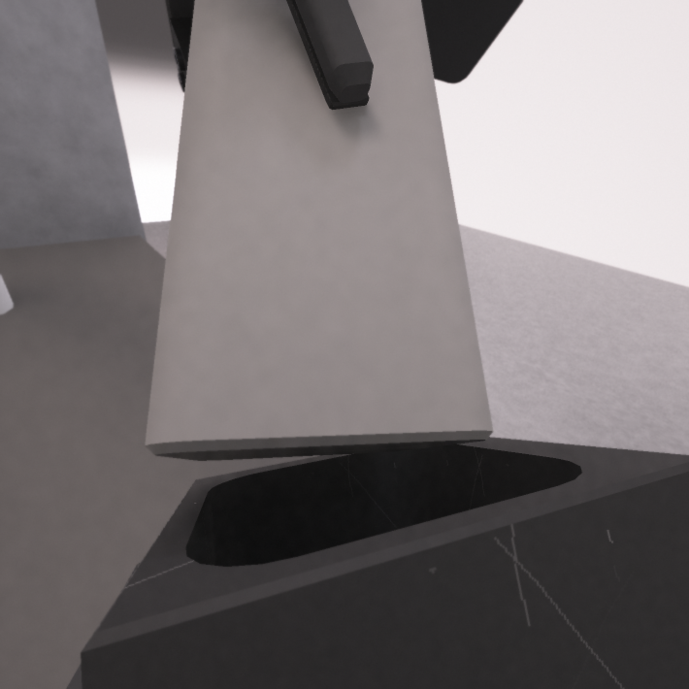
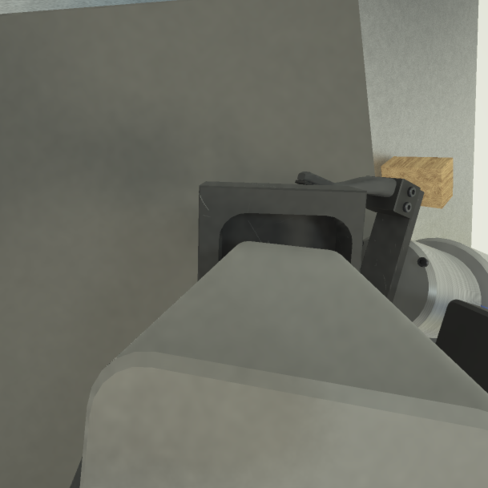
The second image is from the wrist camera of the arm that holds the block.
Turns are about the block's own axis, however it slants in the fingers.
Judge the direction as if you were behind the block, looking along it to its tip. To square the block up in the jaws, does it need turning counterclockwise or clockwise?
counterclockwise
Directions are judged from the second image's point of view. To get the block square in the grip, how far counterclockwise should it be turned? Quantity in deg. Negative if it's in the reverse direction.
+3
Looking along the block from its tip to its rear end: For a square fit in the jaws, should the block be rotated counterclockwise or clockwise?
clockwise
